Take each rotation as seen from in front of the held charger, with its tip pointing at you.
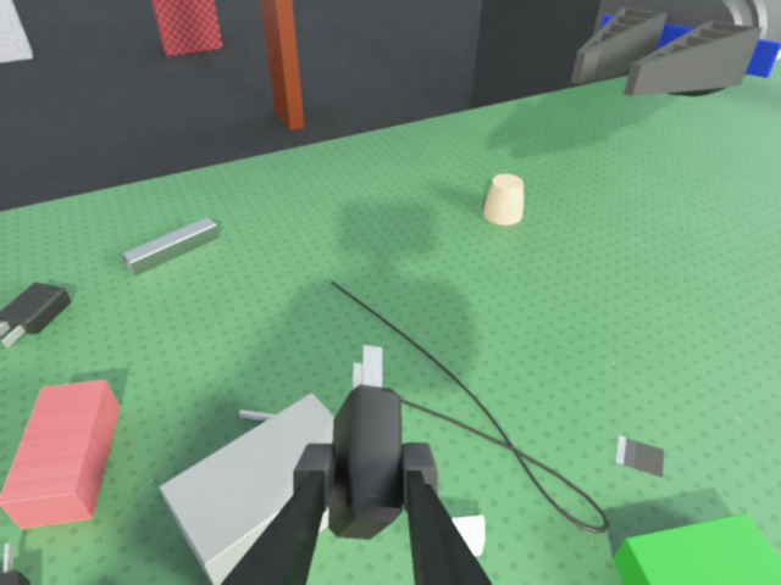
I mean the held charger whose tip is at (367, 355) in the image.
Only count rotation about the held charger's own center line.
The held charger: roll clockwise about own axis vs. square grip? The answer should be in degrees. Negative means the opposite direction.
-17
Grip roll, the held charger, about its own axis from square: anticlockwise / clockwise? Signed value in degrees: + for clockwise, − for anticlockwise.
-17
